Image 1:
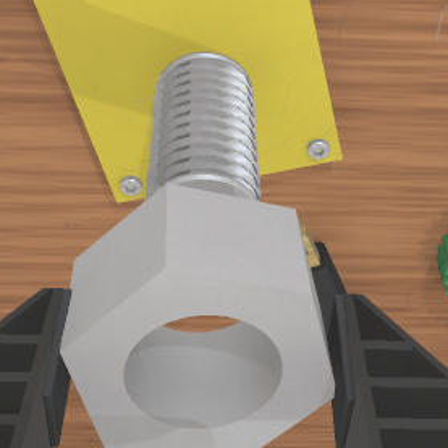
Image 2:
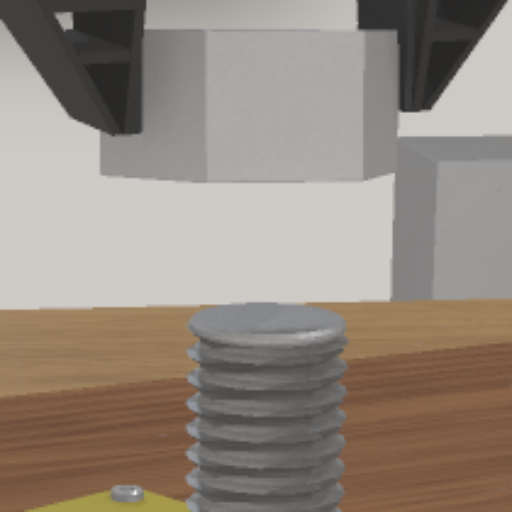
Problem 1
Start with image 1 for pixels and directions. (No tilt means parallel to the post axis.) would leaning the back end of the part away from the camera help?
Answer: yes
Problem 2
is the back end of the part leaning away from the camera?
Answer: no
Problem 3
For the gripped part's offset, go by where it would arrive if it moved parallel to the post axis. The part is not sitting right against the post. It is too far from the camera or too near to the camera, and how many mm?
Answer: Too near to the camera, by 5.1 mm.
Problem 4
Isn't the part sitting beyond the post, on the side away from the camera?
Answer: No
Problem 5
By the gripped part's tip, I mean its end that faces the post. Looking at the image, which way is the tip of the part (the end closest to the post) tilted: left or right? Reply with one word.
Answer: left
